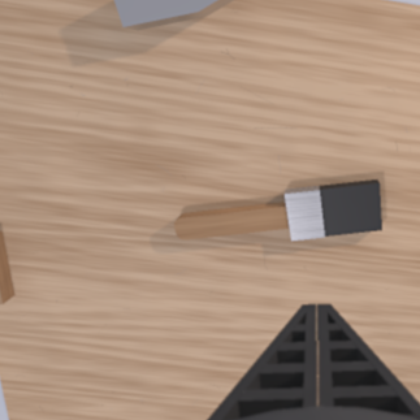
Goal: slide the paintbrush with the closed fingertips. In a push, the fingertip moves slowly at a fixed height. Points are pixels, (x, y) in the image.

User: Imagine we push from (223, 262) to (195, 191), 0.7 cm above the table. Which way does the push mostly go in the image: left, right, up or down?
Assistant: up

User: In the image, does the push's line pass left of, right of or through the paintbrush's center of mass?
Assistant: Left of it

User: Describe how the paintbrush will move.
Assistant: It slides, and turns clockwise by about 25° (seen from above).
